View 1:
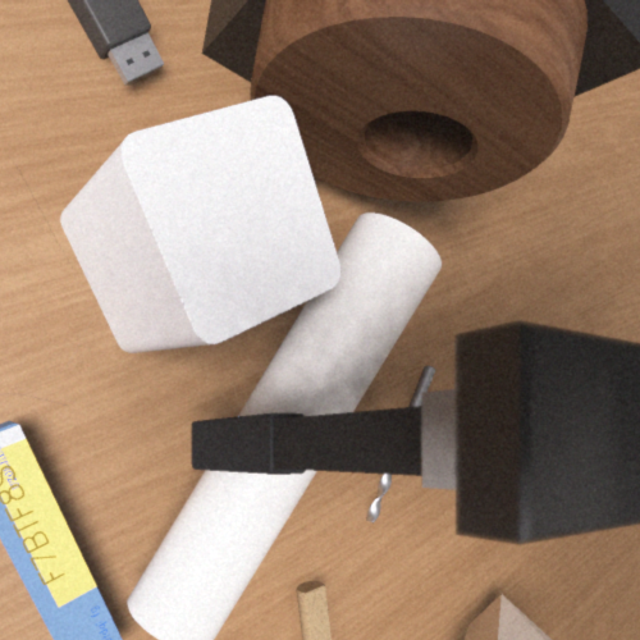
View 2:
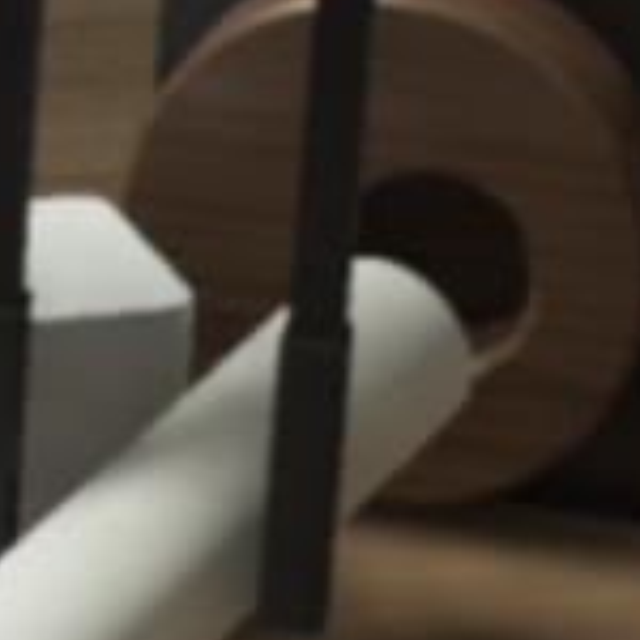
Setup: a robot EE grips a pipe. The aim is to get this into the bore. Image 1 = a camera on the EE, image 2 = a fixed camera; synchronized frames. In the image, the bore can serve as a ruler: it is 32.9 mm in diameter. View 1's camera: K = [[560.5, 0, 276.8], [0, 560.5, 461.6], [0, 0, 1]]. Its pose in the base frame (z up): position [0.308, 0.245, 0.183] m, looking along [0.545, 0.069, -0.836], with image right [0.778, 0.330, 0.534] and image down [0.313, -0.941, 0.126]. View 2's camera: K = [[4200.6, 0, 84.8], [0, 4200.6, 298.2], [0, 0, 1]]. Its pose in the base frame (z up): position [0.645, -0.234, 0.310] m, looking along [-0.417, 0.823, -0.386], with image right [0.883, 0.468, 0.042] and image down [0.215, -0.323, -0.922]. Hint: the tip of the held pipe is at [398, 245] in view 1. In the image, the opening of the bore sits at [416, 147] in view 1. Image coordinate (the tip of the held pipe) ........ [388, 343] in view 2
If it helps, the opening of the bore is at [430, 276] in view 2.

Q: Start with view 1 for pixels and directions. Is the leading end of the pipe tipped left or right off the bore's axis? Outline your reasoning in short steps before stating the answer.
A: Leading end at [398, 245]
50 mm back along its center line: [314, 383]
If it were straight, that would be at [367, 403]
The difference has a component of 56.3 px left
At about 3.2 px/mm, that's 56.3 / 3.2 = 17.6 mm
Its tail end leans asin(17.6 / 50) = 21° that way, so its leading end points right
So: right
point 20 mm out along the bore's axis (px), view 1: [403, 212]
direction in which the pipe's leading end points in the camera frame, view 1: [0.52, -0.85, -0.04]
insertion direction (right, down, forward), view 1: [0.18, -0.98, -0.03]
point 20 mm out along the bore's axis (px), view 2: [402, 320]
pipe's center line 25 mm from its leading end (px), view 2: [304, 421]
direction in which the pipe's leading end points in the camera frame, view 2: [0.57, -0.47, 0.67]
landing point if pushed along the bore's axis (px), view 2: [431, 276]
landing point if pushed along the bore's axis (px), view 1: [416, 148]
